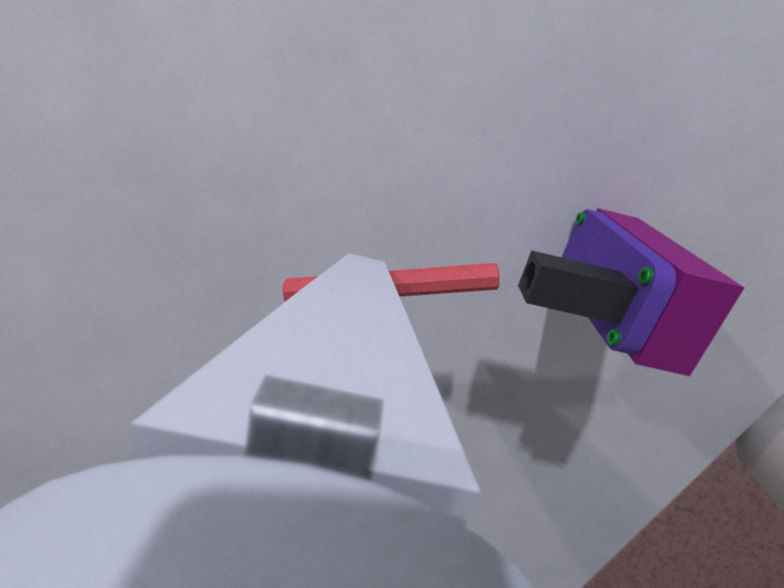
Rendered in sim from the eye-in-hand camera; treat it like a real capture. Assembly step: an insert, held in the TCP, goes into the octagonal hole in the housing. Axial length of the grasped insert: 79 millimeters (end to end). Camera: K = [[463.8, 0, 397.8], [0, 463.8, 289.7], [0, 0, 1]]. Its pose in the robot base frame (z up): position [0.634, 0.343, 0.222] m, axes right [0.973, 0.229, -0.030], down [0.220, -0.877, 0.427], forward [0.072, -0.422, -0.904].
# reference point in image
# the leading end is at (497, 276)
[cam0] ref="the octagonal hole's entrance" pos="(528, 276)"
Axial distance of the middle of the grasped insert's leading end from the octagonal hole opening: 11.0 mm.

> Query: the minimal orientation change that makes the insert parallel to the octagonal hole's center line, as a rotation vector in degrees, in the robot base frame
[0, 1, -19]
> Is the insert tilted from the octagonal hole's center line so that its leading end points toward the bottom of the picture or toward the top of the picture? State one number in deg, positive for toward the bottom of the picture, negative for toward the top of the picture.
-17
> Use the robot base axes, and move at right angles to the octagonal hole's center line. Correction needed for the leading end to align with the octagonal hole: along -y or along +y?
+y
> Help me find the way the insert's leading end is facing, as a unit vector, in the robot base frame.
[0.95, 0.32, 0.01]
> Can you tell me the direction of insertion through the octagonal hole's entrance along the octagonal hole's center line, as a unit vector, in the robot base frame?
[1.00, 0.00, 0.00]
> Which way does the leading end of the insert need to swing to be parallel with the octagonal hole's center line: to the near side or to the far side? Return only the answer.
far side
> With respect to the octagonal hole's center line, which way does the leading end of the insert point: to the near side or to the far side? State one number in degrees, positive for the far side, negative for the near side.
-7
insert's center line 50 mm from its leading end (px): (362, 285)
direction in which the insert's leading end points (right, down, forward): [0.99, -0.07, -0.08]
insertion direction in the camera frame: [0.97, 0.22, 0.07]
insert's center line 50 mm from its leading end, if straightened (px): (364, 245)
